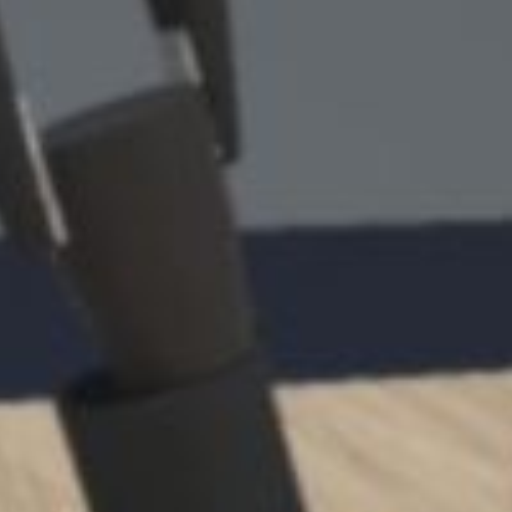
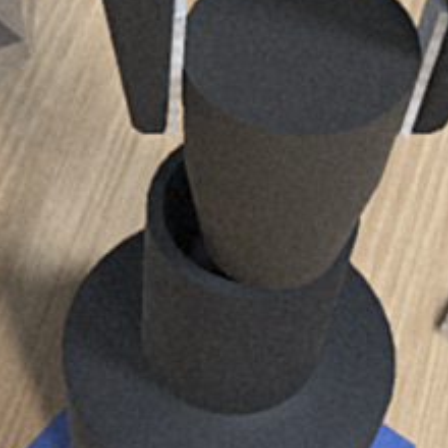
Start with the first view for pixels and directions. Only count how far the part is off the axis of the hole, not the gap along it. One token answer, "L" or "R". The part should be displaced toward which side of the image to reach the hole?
L
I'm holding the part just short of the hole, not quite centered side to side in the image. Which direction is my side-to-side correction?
Leftward.
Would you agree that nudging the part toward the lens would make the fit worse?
Yes
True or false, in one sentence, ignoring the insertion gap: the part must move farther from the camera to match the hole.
True, it must move farther from the camera.
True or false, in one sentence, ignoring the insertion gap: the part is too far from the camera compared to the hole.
False, it is not too far from the camera.
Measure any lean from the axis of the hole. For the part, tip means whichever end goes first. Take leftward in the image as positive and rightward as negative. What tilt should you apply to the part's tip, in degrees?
2°
